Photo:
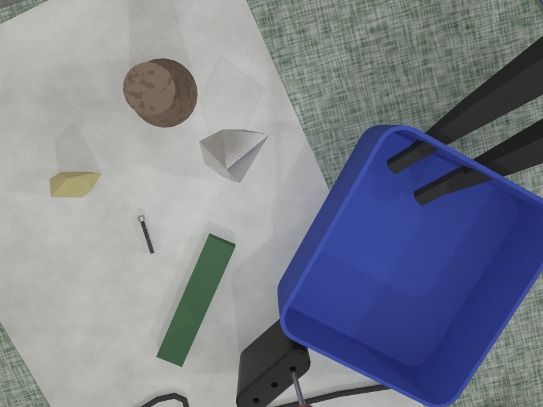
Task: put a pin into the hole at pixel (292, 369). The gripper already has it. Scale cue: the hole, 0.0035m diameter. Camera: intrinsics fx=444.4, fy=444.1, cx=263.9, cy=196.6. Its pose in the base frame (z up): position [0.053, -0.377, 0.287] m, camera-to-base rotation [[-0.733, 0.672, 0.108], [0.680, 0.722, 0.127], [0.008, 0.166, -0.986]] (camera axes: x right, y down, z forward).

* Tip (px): (293, 371)
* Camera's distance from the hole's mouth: 27.6 cm
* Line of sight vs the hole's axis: 31 degrees
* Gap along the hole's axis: 12 mm
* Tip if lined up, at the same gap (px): (294, 381)
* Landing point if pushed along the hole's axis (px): (291, 359)
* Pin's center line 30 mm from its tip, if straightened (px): (297, 406)
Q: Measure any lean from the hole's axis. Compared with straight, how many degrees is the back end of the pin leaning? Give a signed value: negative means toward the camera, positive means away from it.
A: -5°
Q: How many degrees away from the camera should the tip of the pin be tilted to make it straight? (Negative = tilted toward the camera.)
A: -5°
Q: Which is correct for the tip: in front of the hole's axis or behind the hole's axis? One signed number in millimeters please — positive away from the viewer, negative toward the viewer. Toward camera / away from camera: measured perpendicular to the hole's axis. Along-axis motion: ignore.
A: -6
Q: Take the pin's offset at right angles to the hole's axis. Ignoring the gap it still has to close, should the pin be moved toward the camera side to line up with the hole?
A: No
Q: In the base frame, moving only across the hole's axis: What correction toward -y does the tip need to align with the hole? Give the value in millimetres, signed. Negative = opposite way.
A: -5
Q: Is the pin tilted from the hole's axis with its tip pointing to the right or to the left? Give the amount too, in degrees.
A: Left, 4 degrees
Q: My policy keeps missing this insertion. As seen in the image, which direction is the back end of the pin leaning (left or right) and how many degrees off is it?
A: Right, 4 degrees
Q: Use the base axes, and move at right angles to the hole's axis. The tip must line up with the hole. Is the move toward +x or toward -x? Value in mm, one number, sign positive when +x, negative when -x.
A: 3
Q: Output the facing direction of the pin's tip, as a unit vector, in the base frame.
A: [0.10, 0.02, -0.99]
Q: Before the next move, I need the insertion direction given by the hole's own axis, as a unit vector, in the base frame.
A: [0.00, 0.00, -1.00]
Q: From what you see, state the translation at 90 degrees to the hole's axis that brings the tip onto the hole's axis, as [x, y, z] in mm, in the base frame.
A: [3.5, 4.9, 0.0]
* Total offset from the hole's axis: 6 mm
